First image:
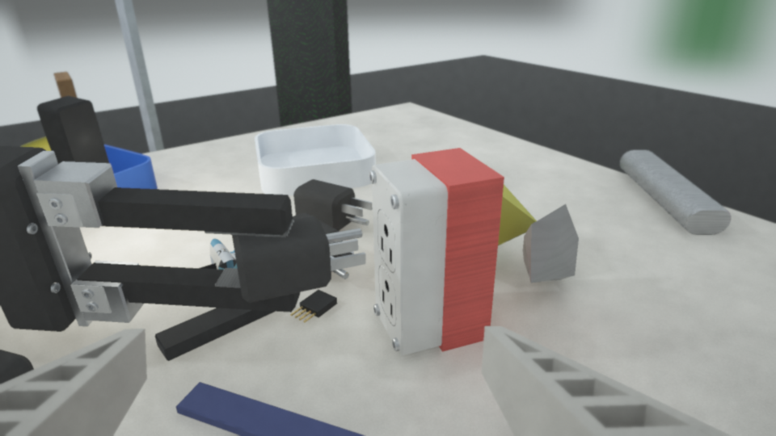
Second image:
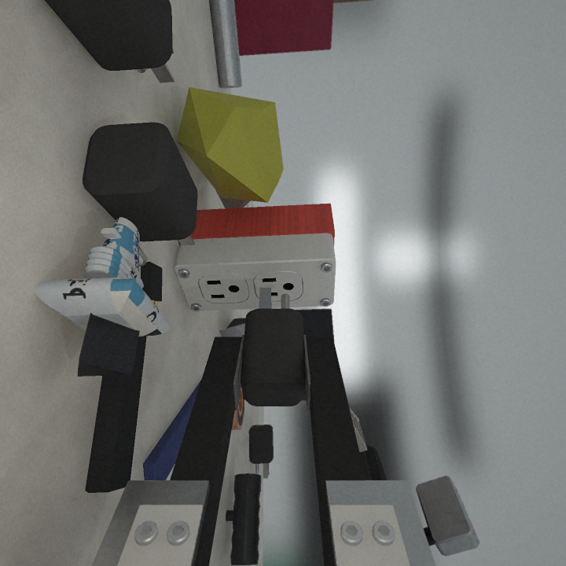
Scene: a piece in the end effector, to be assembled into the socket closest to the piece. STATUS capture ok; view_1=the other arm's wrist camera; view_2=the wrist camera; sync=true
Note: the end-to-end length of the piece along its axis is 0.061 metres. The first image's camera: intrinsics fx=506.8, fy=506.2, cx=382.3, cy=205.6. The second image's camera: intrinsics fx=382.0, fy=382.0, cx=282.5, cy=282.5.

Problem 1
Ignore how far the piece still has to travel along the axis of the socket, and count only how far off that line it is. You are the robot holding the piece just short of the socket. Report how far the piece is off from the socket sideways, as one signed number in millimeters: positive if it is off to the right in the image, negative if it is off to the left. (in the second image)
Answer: -2 mm
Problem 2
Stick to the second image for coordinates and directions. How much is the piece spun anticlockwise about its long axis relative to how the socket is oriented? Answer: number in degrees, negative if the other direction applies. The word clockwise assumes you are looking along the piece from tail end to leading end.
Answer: -3
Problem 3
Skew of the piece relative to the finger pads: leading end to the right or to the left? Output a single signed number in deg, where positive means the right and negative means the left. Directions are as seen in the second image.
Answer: 0
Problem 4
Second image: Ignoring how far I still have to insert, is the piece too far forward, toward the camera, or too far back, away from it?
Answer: It's too far forward.
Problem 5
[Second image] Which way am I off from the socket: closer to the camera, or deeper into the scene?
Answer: Closer to the camera.
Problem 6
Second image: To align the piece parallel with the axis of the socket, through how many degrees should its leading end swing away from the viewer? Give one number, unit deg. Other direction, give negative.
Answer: 0
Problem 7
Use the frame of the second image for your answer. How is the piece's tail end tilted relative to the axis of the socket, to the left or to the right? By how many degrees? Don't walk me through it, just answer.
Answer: 0°
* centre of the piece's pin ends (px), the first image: [361, 242]
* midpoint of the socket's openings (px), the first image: [386, 240]
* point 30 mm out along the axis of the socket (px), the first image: [327, 252]
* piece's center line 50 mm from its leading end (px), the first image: [260, 261]
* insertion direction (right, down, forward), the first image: [0.94, -0.16, 0.29]
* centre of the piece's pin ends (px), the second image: [275, 295]
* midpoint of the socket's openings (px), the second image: [278, 287]
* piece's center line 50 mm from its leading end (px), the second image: [273, 374]
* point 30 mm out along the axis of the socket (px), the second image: [278, 327]
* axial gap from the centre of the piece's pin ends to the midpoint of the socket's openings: 11 mm
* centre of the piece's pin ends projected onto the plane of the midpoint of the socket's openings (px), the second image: [275, 281]
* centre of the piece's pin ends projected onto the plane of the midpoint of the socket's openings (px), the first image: [382, 238]
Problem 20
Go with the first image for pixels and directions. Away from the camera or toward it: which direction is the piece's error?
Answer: Away from the camera.
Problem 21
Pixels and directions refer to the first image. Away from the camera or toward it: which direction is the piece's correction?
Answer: Toward the camera.
